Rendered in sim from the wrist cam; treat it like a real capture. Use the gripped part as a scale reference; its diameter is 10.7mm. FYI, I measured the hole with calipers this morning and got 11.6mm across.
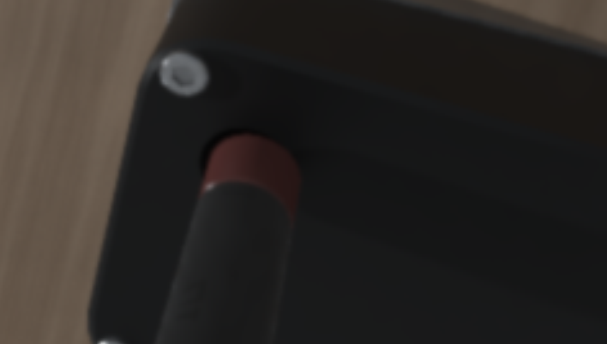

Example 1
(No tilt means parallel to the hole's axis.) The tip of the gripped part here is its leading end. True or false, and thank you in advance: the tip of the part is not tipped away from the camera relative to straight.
True

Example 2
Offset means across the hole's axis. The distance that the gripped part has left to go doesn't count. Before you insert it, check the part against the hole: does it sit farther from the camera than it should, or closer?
Closer

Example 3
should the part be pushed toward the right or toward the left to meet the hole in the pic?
toward the left

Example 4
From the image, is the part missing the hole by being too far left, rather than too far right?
No
